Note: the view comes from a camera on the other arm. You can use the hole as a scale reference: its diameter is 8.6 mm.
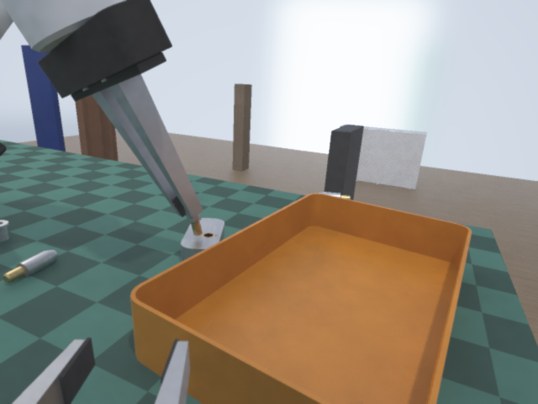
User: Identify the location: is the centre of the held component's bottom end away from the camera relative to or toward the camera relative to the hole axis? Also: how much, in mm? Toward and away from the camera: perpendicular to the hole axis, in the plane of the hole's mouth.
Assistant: toward, 6.7 mm

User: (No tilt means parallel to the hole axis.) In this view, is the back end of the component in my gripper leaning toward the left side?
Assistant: Yes

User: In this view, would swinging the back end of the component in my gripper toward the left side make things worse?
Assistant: Yes

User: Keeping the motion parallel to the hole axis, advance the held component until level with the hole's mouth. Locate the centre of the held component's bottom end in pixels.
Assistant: (198, 238)

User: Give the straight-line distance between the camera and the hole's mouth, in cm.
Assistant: 33.2 cm

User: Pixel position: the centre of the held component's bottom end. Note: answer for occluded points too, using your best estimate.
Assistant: (198, 234)

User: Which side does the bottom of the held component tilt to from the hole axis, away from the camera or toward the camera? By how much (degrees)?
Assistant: Hard to tell from this view: probably between 15° toward and 15° away. A closer look or another angle would help.

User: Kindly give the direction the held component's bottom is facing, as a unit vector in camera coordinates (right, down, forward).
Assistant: [0.19, 0.94, 0.28]

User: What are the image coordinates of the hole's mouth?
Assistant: (208, 235)
